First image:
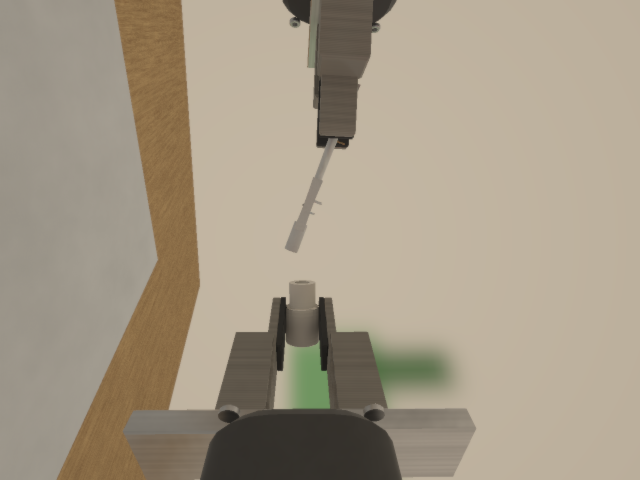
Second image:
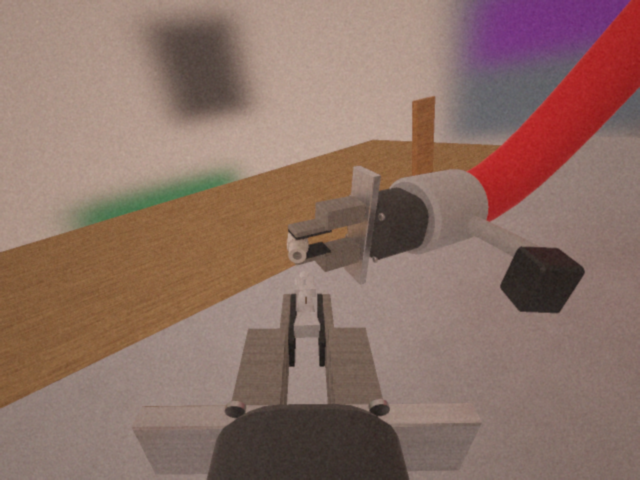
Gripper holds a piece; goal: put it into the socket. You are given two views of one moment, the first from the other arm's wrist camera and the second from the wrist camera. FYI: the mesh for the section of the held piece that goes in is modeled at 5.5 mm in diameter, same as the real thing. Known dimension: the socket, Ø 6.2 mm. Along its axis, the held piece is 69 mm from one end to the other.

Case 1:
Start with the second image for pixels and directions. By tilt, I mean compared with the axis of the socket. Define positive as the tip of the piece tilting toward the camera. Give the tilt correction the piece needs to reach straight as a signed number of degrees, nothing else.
21

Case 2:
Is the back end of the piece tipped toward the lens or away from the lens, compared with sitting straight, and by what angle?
Toward the lens, 21°

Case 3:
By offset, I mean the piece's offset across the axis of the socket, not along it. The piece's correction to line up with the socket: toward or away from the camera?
Toward

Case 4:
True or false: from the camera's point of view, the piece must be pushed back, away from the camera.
False

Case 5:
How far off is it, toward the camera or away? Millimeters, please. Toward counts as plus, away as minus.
-4.5 mm

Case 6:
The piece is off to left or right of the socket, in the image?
Right

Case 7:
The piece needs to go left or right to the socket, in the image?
Left

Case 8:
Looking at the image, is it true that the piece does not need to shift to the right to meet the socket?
Yes
